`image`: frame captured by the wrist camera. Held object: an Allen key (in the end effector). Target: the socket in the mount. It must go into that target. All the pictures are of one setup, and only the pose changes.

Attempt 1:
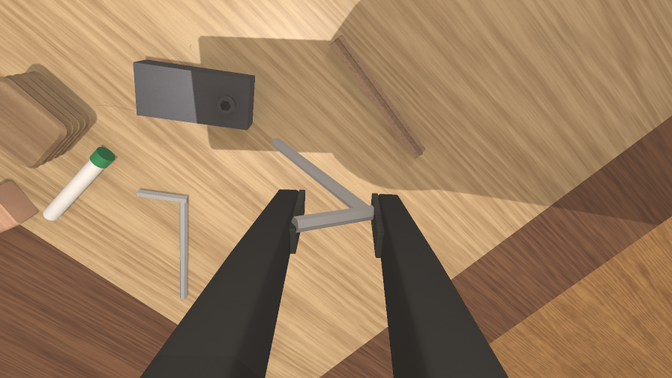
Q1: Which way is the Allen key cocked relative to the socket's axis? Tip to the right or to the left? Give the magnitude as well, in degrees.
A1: Left, 30.5 degrees

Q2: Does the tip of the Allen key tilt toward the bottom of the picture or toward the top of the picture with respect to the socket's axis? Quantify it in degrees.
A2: Up, 3.5 degrees

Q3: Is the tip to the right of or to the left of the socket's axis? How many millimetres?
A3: Right, 25.3 mm

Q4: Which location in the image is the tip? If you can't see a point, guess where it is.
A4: (275, 142)

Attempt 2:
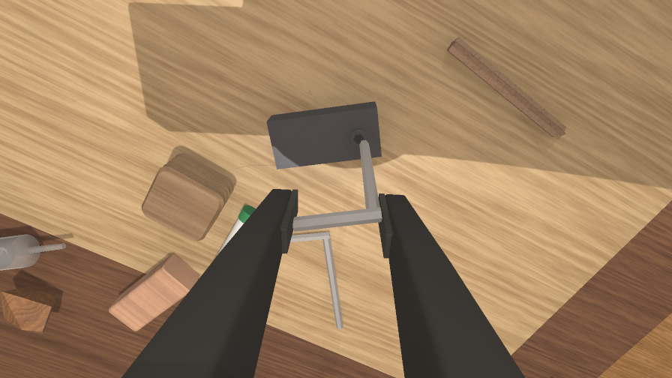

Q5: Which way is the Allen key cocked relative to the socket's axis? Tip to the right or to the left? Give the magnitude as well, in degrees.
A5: 0.0 degrees

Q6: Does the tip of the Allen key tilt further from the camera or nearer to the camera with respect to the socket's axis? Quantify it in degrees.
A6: 0.0 degrees

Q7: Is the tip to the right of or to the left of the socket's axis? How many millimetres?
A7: Right, 2.3 mm

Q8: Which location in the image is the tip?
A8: (364, 144)
